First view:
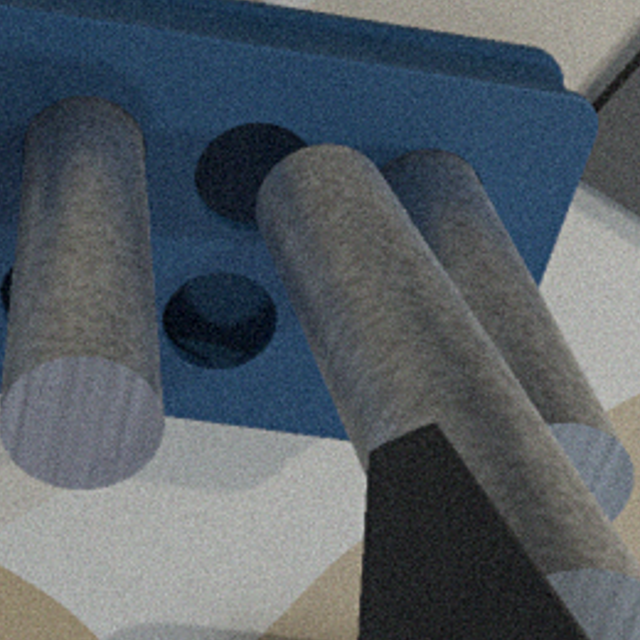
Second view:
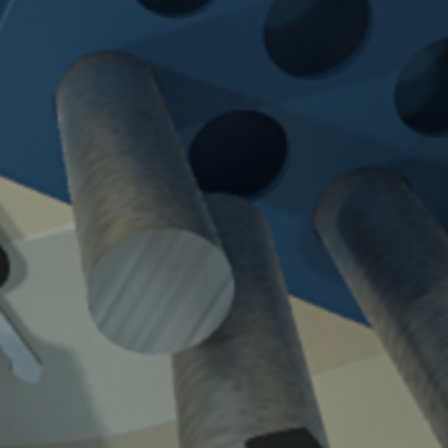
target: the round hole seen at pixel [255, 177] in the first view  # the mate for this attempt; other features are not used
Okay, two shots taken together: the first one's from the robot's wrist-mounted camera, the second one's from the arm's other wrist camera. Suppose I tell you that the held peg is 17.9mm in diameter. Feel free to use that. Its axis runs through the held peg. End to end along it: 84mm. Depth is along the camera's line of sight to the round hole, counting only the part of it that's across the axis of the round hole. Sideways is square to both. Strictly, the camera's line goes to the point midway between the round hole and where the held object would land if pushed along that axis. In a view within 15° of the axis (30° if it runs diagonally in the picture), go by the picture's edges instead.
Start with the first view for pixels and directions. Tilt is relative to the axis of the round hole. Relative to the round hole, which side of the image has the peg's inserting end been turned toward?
Left

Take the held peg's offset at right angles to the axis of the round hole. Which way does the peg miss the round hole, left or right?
right

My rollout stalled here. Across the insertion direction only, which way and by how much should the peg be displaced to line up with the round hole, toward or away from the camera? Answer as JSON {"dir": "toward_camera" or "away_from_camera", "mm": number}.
{"dir": "away_from_camera", "mm": 5}

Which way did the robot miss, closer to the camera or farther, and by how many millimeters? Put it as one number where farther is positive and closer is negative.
-5 mm
